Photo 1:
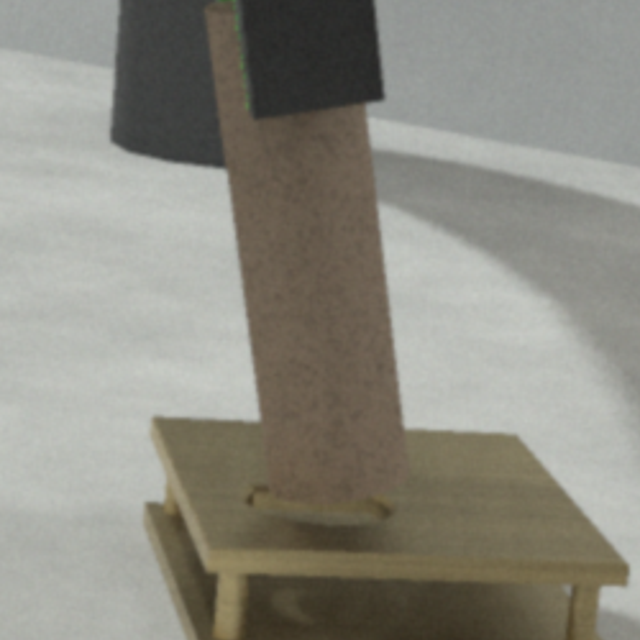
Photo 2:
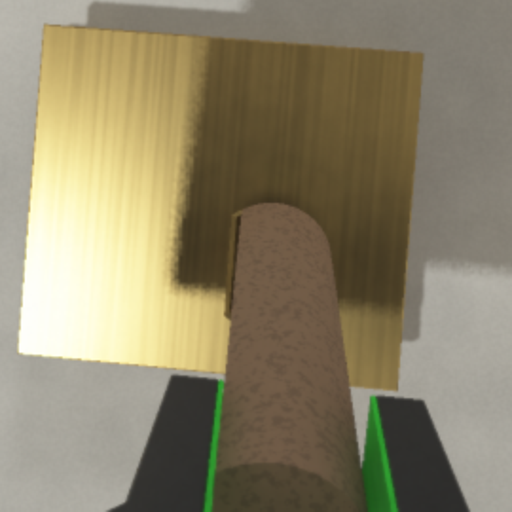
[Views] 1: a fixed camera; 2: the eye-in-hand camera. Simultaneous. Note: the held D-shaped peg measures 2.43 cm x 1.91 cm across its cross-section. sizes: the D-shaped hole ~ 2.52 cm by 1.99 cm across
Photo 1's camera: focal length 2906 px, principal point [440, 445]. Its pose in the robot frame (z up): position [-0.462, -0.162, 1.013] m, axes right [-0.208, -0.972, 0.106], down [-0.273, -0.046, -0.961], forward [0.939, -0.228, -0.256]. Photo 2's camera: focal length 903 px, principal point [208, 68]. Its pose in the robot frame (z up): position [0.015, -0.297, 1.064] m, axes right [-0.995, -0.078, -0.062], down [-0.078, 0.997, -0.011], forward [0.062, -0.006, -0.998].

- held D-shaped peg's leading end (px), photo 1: [339, 480]
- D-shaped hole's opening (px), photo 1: [319, 501]
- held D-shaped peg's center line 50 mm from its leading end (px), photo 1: [303, 198]
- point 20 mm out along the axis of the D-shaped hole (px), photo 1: [330, 389]
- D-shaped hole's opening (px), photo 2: [267, 268]
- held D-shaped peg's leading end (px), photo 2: [271, 258]
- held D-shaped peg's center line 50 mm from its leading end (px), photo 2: [270, 394]
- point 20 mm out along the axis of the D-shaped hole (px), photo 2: [267, 291]
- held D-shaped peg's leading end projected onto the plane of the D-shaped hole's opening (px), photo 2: [271, 254]
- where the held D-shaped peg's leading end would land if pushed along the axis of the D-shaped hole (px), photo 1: [337, 503]
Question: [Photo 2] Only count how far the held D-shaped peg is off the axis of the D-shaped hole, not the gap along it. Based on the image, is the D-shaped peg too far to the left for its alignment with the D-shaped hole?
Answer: No
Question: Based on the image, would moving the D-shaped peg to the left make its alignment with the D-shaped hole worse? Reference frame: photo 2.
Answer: No
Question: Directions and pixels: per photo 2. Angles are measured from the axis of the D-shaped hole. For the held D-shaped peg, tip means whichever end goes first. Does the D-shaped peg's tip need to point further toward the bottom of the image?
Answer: Yes
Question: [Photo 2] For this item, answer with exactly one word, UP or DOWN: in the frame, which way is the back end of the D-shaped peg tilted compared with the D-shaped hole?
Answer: DOWN
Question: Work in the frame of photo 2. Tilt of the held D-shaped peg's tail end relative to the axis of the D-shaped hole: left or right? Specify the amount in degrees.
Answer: left, 1°
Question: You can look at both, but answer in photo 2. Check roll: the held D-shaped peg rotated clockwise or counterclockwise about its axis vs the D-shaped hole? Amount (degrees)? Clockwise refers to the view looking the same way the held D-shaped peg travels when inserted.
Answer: 0°
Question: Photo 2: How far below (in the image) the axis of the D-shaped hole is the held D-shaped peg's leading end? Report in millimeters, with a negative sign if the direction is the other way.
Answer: -3
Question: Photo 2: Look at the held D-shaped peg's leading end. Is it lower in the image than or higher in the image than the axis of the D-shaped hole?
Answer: higher
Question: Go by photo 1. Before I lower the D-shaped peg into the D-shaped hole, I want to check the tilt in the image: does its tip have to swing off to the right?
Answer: No
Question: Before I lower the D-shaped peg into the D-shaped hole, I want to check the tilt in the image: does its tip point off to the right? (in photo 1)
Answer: Yes
